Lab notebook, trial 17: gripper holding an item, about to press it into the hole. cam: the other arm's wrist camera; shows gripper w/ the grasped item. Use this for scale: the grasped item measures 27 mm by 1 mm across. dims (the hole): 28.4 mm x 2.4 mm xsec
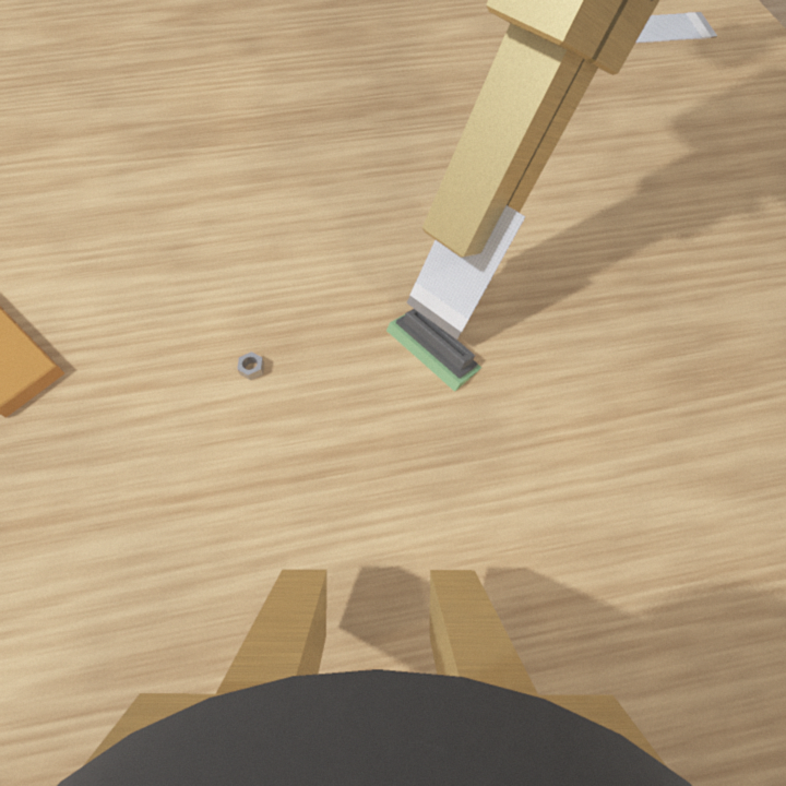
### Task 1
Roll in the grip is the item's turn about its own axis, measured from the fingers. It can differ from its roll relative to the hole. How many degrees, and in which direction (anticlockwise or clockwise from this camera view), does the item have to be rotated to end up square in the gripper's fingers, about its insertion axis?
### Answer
4.0°, clockwise
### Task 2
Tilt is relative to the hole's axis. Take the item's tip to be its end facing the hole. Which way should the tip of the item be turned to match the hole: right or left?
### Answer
Right
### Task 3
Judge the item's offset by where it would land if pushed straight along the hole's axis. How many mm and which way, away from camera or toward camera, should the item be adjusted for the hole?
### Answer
3 mm toward the camera.
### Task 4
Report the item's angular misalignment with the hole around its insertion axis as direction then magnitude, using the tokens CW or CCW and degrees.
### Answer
CCW 4.9
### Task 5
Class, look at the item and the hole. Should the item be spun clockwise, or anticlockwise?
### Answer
clockwise
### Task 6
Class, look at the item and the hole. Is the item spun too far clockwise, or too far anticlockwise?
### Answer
anticlockwise
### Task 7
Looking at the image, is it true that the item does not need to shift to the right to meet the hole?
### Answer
No
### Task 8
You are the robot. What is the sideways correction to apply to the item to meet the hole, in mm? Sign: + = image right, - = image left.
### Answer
+5 mm
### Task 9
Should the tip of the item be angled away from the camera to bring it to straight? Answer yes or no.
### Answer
yes
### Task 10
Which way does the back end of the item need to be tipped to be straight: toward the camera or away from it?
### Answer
The back end needs to be tipped toward the camera.
